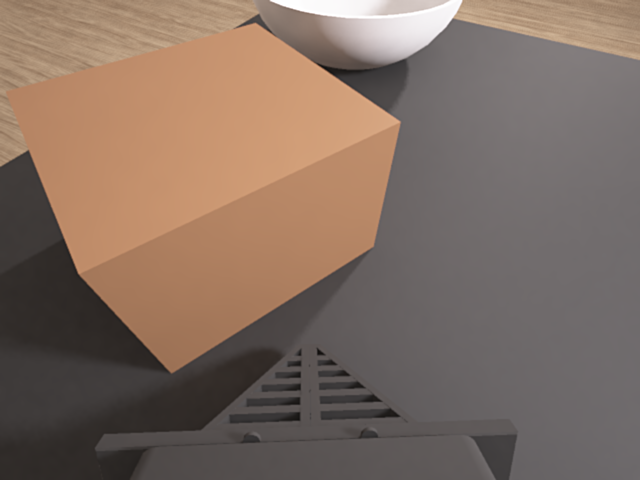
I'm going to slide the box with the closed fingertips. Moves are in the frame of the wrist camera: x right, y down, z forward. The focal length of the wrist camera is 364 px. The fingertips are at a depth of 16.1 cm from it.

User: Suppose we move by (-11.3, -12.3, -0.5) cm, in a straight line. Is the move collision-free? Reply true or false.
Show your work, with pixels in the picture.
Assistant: Path of the gripper's tip: (309, 356) to (45, 72)
Height above the table: 1.0 cm to 8.8 cm
After 3.3 cm, a finger hits the box at (247, 289).
Answer: false

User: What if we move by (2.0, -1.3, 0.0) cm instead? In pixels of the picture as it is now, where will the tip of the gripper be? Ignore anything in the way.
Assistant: (353, 327)
